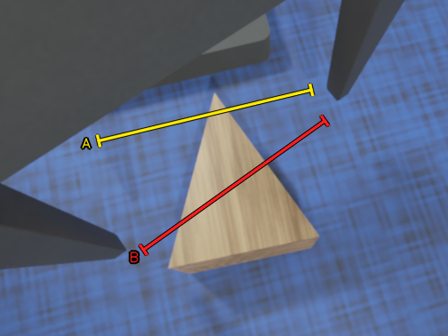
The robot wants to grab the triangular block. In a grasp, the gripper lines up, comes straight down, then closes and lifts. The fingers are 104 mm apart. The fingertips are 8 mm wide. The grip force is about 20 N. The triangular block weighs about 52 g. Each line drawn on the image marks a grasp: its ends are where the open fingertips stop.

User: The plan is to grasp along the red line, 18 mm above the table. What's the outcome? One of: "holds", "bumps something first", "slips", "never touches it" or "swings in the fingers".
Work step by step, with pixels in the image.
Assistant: Open fingertips: (143, 249) and (324, 120)
Way in: clear.
The fingers overlap it by 23 mm from their tips.
Width at the pads: 35 mm
Once gripped, the pads press on it about 25° from head-on.
Weight: about 52 g
Center of mass: (238, 206), 10 mm horizontally from the middle of where it's gripped
The pads can hold that.
Answer: holds
